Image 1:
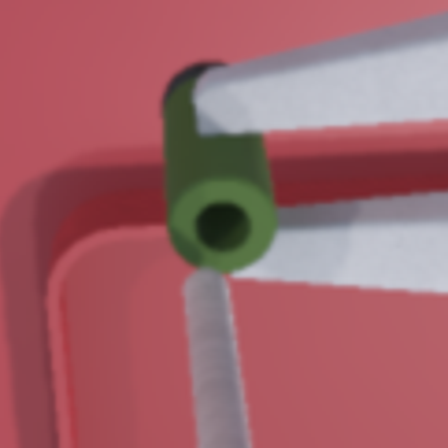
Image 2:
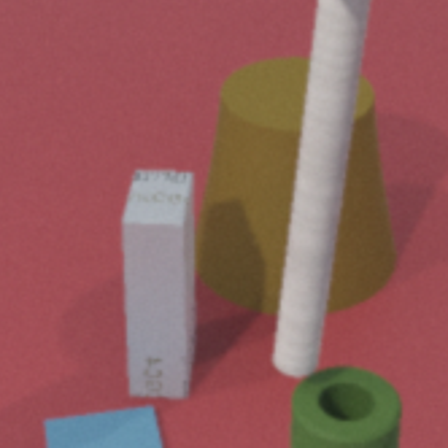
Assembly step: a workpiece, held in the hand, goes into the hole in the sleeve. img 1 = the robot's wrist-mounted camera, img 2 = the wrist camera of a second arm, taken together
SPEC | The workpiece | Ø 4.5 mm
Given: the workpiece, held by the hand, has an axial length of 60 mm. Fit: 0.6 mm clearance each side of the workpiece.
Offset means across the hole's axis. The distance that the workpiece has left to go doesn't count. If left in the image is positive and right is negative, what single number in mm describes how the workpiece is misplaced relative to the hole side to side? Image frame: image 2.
+5.3 mm
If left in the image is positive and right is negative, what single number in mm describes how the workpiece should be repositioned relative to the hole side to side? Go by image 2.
-5.3 mm
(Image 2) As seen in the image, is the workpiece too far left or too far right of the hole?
Too far left
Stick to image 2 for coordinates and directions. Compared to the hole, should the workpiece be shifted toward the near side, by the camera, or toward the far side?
Toward the near side, 2.0 mm.
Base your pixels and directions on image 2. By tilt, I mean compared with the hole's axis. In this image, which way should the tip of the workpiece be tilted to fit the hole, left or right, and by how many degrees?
Right, 4.6 degrees
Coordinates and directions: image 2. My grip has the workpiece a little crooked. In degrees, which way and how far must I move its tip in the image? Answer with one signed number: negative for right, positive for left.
-4.6°
